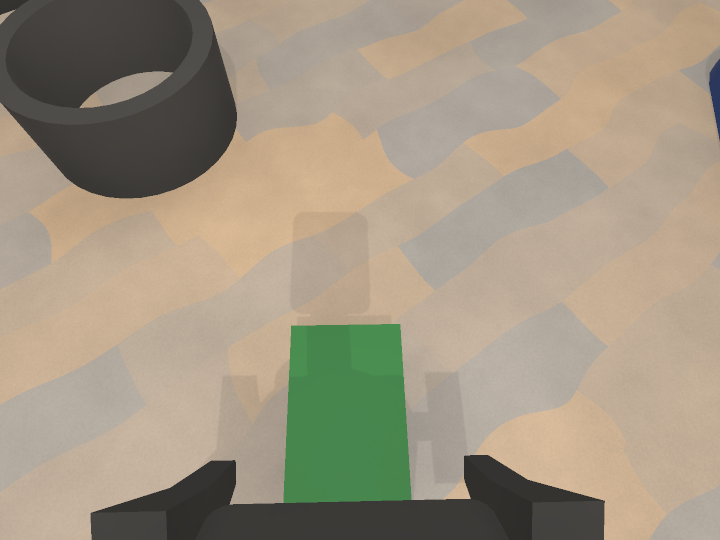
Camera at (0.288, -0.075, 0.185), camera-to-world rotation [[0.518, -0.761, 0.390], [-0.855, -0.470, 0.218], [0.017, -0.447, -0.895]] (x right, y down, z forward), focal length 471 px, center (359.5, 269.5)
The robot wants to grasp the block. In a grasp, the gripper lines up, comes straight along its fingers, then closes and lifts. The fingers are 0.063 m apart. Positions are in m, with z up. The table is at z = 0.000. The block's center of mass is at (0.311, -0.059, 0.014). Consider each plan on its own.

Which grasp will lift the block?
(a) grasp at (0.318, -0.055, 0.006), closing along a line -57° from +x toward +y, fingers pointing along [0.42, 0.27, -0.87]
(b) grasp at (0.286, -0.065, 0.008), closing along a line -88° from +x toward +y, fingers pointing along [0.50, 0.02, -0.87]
(a)

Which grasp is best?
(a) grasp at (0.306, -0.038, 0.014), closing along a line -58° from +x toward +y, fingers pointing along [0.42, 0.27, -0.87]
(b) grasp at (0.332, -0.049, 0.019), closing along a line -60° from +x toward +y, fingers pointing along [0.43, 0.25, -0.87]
(b)

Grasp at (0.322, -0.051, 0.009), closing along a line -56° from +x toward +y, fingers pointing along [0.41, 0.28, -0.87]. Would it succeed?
Yes

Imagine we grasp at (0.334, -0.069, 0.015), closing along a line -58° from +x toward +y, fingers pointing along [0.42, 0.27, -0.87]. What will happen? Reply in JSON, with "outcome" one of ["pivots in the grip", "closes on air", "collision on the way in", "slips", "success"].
{"outcome": "collision on the way in"}

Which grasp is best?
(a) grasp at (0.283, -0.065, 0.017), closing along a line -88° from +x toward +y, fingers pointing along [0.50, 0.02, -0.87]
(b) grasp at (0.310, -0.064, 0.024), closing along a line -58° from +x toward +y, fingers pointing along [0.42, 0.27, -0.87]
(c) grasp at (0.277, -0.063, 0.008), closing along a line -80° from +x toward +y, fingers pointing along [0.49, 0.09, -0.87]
(b)

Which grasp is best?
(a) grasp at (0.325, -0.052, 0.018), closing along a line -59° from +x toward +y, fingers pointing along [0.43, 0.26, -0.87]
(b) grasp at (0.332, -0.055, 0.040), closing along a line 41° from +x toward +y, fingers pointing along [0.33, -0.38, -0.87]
(a)

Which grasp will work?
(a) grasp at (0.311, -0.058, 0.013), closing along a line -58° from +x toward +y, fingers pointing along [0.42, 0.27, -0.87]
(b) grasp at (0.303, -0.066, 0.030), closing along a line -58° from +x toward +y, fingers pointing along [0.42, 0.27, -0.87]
(a)
